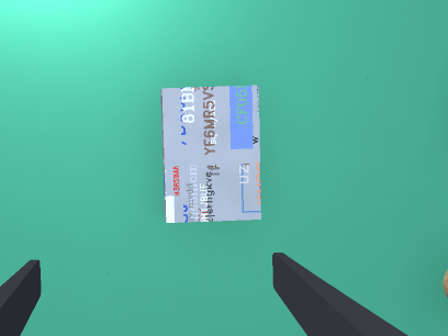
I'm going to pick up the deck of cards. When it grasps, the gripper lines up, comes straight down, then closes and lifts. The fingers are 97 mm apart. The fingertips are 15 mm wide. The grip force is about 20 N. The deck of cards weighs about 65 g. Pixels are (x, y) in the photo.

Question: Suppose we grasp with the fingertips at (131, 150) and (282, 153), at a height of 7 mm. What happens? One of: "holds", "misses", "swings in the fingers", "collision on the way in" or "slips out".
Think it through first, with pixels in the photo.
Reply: Way in: clear.
The fingers overlap it by 9 mm from their tips.
Width at the pads: 59 mm
Once gripped, the pads press on it head-on.
Weight: about 65 g
Center of mass: (209, 153), 1 mm horizontally from the middle of where it's gripped
The pads can hold that.
Answer: holds
